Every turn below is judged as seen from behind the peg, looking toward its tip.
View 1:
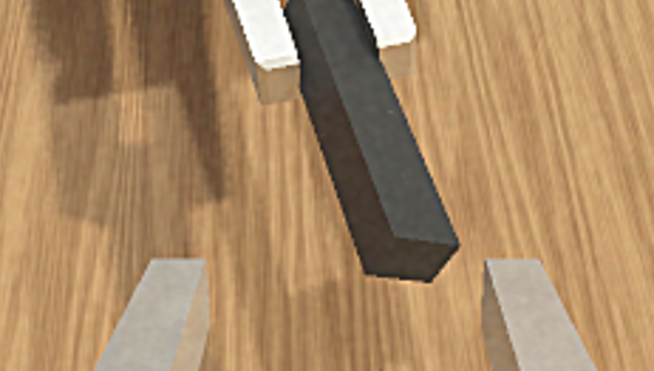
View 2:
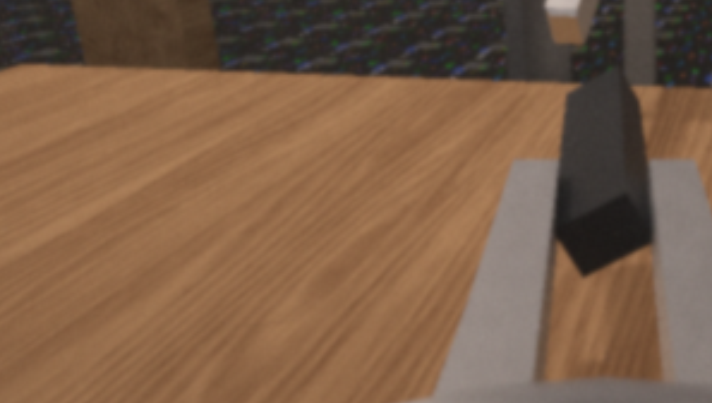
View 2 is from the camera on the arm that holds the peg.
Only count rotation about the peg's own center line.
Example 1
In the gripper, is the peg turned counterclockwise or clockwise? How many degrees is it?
Counterclockwise, 30 degrees

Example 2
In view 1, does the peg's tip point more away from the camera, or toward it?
Toward

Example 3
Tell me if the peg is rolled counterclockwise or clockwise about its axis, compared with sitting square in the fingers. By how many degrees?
Counterclockwise, 30 degrees
